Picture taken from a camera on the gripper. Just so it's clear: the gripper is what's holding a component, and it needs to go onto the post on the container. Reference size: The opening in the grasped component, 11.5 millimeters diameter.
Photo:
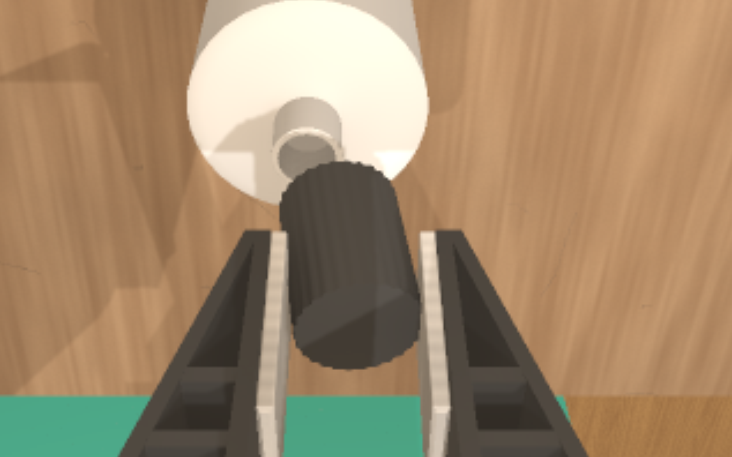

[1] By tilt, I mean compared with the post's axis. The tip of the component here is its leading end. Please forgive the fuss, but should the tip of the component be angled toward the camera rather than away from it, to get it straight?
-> No
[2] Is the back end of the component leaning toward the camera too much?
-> No
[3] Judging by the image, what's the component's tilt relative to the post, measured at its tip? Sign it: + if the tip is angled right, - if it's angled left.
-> -6°
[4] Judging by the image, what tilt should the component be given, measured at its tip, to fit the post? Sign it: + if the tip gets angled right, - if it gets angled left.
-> 6°
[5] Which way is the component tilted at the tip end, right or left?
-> Left
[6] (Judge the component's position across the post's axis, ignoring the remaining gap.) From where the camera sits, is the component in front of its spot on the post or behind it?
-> in front
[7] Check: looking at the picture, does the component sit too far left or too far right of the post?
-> Too far right
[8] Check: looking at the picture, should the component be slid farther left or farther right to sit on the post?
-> Farther left
